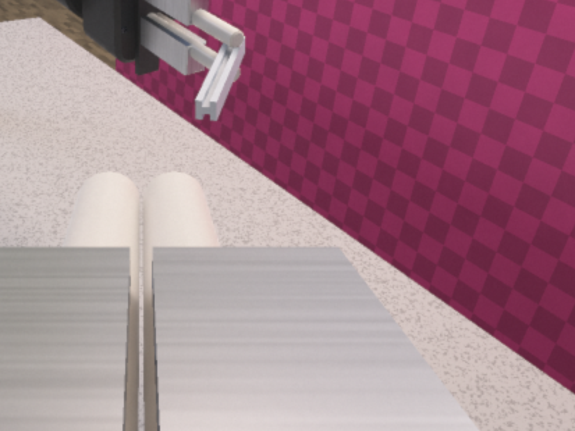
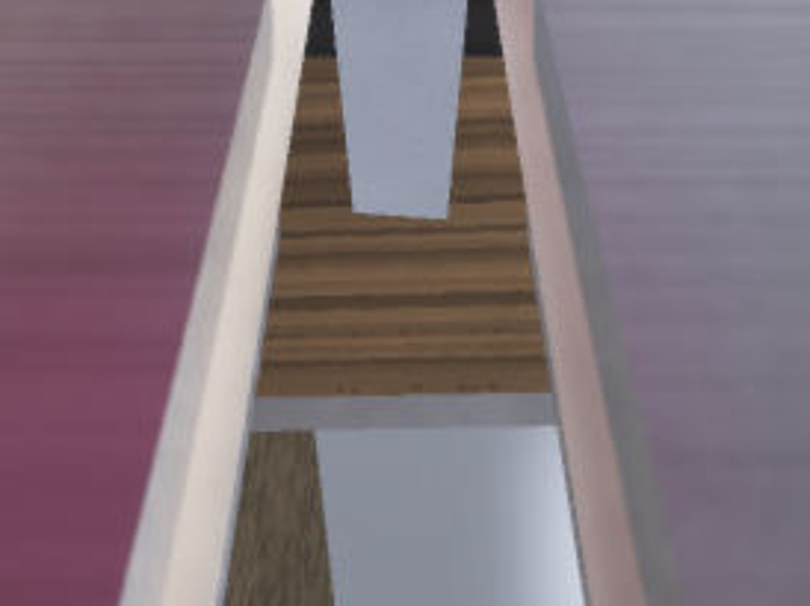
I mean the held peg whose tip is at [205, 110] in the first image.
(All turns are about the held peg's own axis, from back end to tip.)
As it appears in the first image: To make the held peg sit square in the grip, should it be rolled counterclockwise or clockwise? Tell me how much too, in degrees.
Clockwise, 4°

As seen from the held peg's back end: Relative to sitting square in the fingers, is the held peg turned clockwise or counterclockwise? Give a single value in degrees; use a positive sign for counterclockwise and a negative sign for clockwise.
-4

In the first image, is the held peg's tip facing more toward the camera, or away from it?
Toward
